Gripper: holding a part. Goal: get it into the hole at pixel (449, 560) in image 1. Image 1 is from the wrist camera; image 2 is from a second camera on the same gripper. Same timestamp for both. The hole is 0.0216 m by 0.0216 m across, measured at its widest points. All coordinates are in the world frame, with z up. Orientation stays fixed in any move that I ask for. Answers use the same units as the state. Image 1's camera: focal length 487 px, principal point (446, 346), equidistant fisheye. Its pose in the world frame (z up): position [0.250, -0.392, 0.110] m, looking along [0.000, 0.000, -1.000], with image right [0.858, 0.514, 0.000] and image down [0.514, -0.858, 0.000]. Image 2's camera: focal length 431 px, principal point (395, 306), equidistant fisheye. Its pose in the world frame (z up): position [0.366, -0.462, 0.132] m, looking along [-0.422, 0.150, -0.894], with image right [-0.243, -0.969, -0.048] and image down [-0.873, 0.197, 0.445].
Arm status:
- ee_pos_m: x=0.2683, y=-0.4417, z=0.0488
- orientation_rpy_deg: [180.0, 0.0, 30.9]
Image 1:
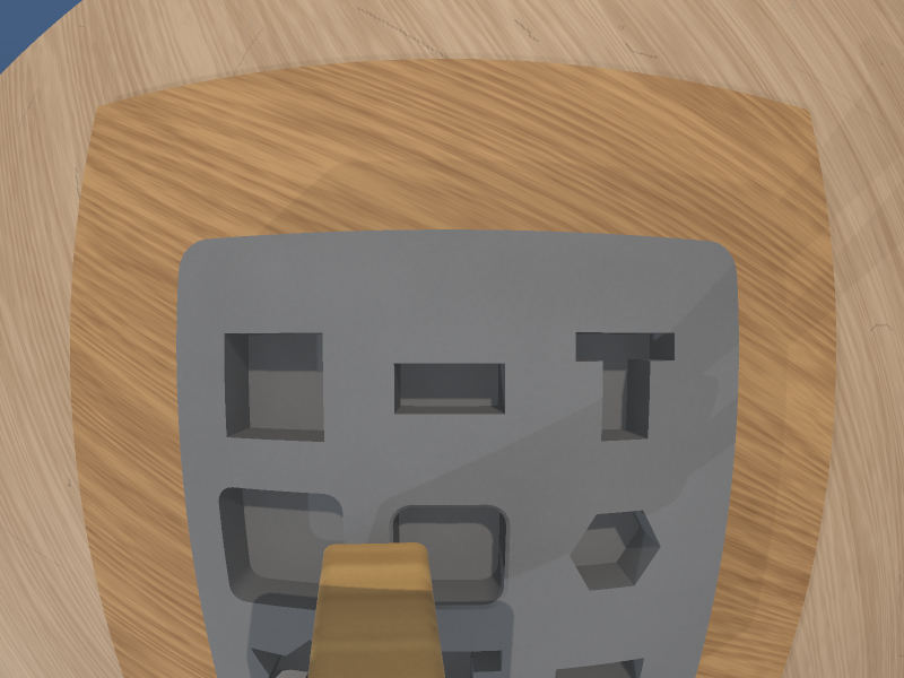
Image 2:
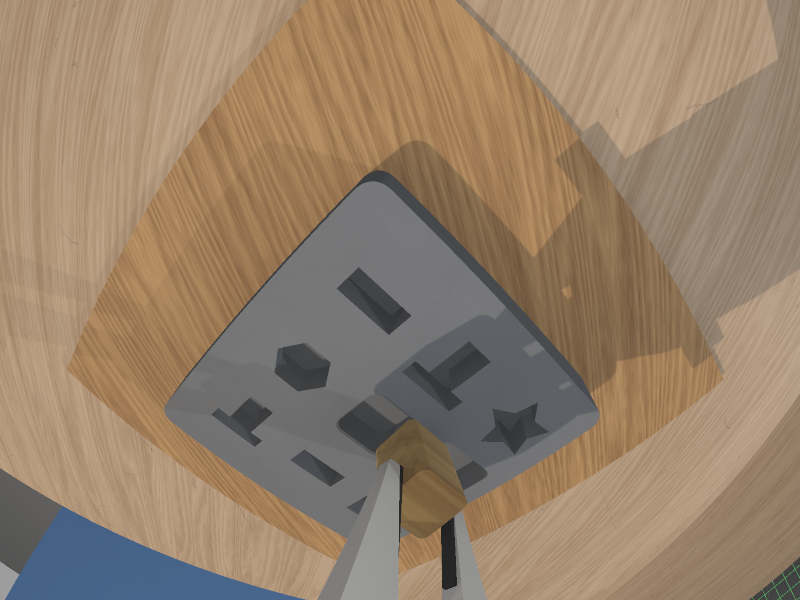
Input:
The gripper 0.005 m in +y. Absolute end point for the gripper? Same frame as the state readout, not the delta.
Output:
x=0.2683, y=-0.4367, z=0.0488
